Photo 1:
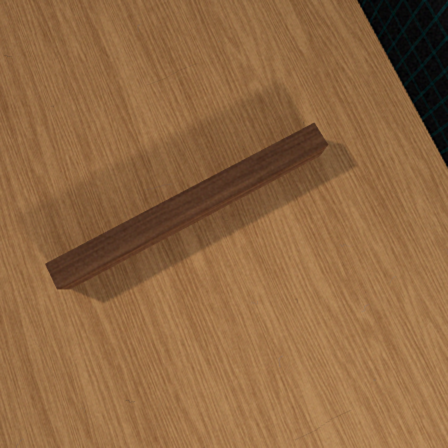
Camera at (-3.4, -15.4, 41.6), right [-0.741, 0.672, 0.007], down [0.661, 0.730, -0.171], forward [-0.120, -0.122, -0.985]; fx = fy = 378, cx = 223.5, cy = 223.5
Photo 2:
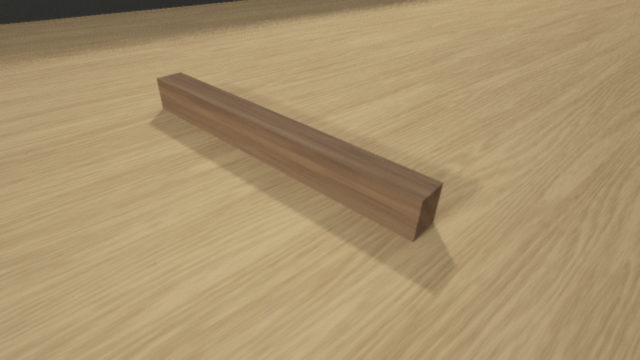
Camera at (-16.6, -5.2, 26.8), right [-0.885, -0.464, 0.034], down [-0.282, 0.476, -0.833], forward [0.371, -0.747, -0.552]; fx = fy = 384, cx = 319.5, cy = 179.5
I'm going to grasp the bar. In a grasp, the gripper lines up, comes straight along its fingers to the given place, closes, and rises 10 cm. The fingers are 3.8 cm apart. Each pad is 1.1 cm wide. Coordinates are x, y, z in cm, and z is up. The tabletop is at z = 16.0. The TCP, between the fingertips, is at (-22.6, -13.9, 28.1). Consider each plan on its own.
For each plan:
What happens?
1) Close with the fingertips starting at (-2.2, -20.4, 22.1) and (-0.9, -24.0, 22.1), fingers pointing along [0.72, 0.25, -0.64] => The fingers miss it, and close on air.
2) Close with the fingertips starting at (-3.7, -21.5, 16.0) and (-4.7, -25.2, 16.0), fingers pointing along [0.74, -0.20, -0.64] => A finger hits the bar on the way in.
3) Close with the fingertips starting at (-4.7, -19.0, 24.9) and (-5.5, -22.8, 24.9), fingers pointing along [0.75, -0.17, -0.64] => The fingers miss it, and close on air.
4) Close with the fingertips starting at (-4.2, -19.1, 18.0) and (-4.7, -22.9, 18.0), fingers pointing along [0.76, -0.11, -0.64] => It's held firmly, and lifts cleanly.
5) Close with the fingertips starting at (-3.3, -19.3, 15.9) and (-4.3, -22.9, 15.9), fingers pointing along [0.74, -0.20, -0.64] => A finger hits the table on the way in.
